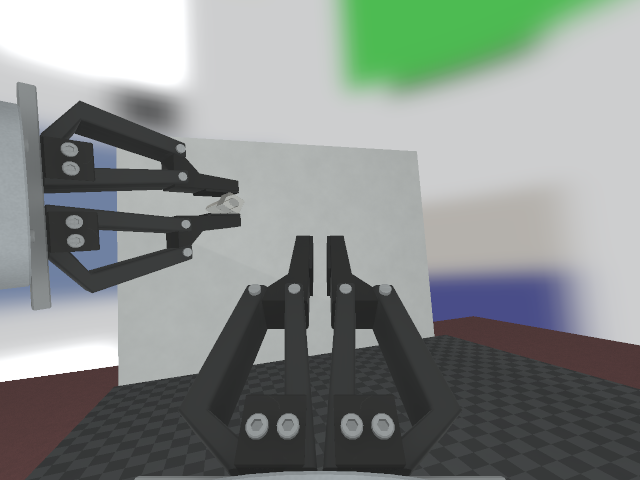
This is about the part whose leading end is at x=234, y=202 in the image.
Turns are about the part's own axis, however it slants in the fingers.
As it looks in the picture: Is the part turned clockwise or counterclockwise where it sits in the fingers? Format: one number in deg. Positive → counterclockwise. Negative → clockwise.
-30

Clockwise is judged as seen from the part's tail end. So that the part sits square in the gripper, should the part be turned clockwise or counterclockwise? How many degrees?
30° clockwise

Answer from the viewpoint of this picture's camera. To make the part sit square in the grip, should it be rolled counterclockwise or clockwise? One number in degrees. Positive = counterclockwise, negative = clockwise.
+30

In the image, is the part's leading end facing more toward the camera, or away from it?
toward
